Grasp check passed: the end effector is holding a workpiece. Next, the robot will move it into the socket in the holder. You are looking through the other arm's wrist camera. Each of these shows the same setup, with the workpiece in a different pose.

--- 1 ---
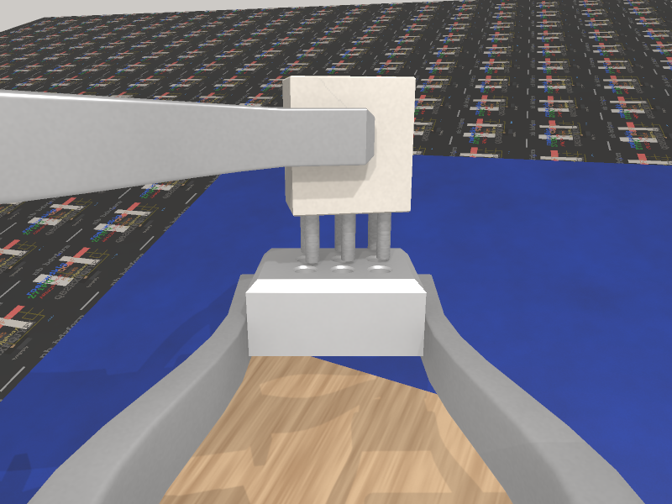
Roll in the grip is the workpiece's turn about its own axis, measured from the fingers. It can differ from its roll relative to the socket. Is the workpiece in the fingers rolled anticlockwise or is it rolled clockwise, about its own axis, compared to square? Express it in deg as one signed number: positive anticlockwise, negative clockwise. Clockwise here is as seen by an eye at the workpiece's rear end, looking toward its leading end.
0

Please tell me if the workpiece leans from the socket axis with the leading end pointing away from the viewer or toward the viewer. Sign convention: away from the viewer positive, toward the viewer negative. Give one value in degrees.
0

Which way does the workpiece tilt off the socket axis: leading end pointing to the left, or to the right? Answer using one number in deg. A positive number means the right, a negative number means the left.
0

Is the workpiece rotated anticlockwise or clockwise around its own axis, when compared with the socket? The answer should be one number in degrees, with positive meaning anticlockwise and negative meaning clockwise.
10

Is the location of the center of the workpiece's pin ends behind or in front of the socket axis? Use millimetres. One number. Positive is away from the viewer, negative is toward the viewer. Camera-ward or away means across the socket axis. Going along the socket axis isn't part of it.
4.6
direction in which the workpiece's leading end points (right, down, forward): [0.00, 0.96, 0.27]
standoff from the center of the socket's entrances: 0.9 mm

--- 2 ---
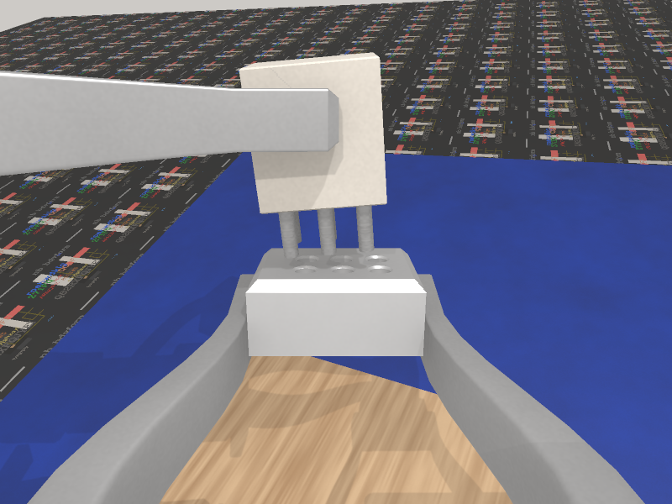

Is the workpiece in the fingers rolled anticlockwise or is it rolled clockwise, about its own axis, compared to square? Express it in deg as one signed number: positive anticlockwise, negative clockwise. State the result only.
-5

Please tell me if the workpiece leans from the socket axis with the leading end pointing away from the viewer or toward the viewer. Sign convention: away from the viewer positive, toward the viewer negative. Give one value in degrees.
7

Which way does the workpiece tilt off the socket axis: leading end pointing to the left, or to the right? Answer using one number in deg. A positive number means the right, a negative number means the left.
5

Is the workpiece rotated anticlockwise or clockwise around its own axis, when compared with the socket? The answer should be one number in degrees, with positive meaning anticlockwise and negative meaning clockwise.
-1

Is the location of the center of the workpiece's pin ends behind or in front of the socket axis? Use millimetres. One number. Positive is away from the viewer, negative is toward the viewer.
0.1
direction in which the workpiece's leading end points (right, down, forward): [0.08, 0.92, 0.39]
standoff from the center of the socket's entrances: 4.3 mm

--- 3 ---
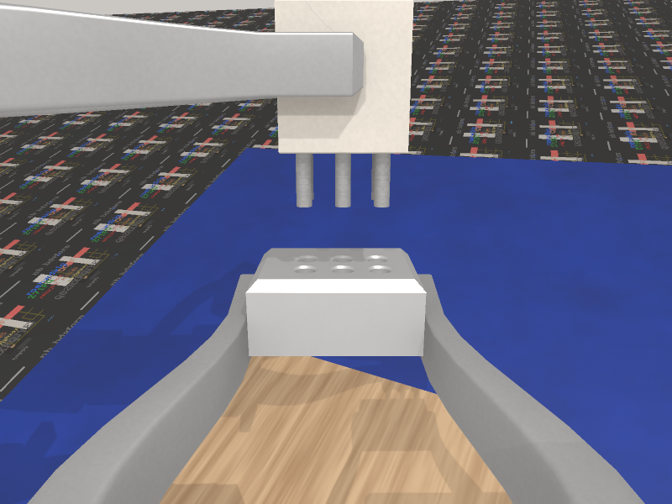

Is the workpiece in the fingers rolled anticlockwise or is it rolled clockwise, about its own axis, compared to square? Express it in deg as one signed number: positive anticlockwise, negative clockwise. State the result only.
0

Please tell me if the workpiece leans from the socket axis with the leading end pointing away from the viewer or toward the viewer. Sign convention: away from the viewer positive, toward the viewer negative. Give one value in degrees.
0

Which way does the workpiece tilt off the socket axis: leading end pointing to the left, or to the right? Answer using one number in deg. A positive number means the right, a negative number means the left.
0

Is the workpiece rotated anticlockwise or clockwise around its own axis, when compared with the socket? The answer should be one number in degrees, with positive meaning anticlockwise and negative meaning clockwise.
0

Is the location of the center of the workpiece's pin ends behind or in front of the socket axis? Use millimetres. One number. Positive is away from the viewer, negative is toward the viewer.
0.0
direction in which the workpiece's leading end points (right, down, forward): [0.00, 0.96, 0.27]
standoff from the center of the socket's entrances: 13.8 mm

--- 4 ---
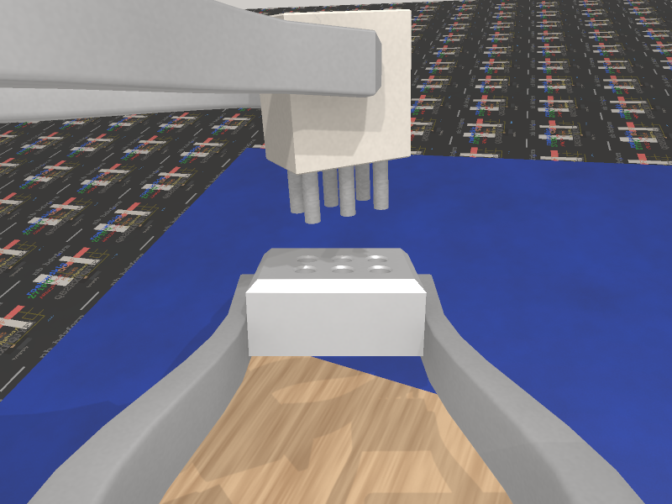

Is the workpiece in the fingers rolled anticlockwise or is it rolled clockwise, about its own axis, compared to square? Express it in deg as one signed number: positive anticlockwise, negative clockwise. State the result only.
-1

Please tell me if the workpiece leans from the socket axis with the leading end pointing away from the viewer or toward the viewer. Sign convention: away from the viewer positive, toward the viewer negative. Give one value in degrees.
6

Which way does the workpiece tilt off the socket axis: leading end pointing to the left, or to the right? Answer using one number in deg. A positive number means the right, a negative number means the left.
3

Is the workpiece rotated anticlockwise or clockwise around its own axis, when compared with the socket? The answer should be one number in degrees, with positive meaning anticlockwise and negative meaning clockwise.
26

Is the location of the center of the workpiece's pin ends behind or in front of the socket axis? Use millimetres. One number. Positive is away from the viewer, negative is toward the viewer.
0.0
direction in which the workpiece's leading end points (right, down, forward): [0.05, 0.93, 0.38]
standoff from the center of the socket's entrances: 12.3 mm

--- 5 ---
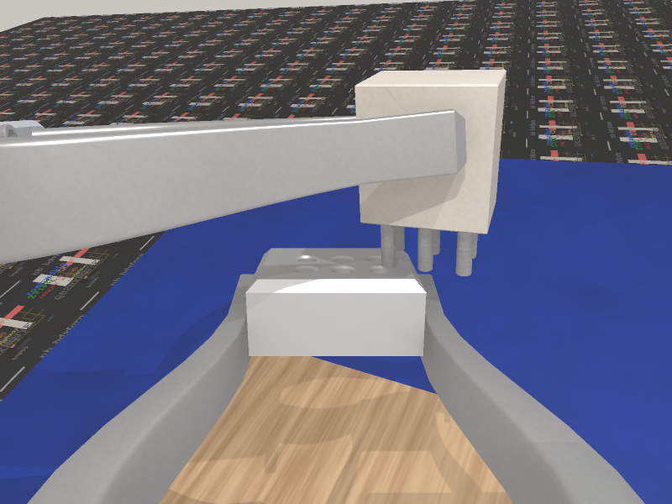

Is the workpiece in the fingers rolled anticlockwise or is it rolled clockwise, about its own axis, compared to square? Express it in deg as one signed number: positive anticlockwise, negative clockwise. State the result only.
-21

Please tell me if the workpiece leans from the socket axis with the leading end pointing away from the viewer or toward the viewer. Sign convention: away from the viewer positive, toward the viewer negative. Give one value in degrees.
11

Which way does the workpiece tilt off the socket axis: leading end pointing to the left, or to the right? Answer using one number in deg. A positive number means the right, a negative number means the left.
2

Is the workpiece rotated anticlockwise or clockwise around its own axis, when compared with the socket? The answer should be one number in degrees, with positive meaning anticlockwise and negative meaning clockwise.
-21
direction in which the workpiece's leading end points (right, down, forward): [0.06, 0.89, 0.44]
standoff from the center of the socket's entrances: 1.3 mm

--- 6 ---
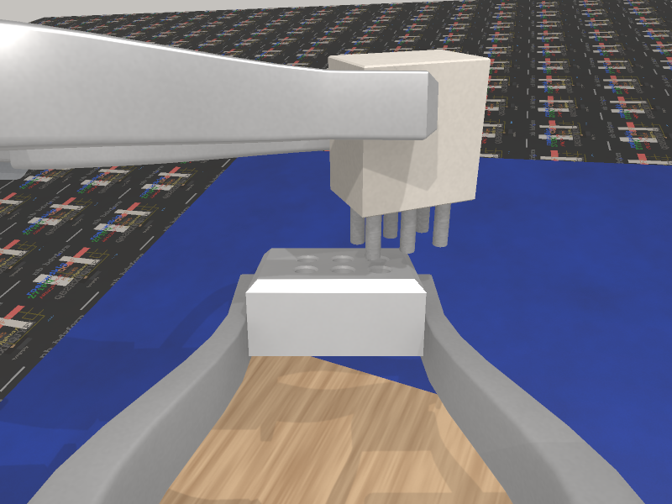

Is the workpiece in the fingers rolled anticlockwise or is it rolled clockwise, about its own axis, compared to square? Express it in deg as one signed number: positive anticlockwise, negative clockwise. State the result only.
21

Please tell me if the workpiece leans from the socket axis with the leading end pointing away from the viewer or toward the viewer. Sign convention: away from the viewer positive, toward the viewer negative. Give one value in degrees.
11

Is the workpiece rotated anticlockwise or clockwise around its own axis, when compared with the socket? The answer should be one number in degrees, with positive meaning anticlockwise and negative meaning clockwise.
21
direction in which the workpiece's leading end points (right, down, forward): [0.01, 0.89, 0.45]
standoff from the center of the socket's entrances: 4.9 mm

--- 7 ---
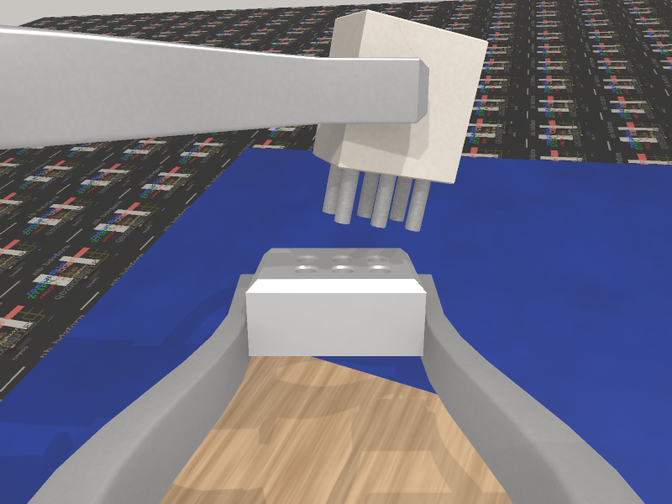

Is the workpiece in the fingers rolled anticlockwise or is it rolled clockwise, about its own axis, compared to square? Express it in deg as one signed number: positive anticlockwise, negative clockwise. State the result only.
18

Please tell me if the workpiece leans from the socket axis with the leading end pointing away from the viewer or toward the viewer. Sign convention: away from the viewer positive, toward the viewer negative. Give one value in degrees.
0

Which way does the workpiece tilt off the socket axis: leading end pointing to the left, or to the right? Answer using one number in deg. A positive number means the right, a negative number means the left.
-10

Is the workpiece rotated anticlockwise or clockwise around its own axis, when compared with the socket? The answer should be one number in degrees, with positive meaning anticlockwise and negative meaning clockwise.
19

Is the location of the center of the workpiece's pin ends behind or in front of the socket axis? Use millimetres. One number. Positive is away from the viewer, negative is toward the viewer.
-1.8
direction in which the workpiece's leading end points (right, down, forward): [-0.18, 0.95, 0.27]
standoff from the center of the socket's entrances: 10.3 mm

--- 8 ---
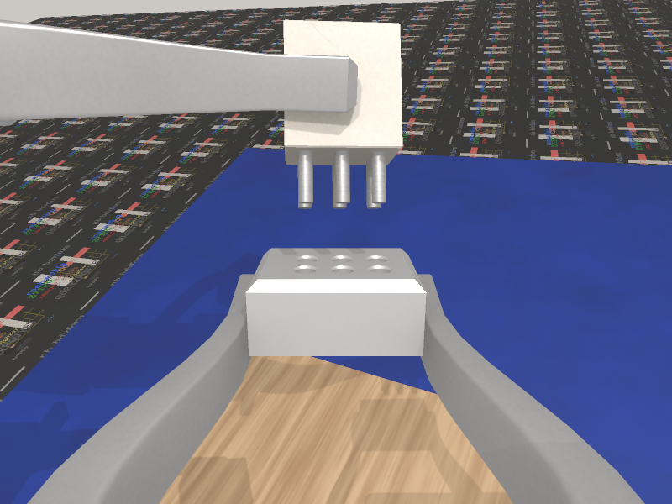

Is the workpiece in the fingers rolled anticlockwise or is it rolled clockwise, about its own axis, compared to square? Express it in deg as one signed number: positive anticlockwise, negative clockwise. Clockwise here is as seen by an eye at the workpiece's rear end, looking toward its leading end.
5

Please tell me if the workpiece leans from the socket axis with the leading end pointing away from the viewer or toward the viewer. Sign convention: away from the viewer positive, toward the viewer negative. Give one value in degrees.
-19

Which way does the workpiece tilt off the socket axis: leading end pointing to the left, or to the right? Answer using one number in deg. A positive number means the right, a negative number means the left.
1

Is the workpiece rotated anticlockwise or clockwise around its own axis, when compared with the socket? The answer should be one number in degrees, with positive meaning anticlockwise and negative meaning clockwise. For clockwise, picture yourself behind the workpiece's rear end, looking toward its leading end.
5

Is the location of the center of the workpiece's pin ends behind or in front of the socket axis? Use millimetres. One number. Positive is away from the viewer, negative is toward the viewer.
5.5
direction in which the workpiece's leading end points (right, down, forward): [0.01, 1.00, -0.06]
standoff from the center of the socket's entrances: 12.1 mm
